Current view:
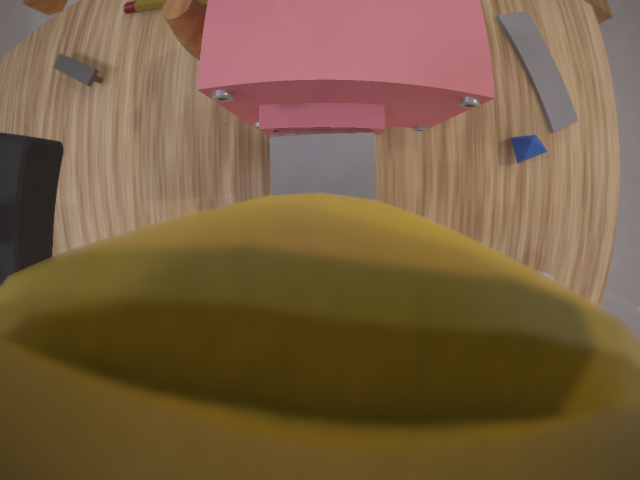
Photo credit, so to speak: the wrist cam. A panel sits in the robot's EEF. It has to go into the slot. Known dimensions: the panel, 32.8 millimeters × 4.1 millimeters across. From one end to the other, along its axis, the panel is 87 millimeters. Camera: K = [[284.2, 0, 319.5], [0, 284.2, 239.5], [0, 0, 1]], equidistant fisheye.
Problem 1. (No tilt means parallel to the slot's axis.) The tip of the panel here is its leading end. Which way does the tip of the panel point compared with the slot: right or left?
Left
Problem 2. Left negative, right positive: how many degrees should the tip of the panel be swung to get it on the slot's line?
2°
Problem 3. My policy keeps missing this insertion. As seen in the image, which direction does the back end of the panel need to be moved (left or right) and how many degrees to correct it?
Left, 2 degrees
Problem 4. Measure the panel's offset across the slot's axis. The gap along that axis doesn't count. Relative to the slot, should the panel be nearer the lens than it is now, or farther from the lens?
Farther
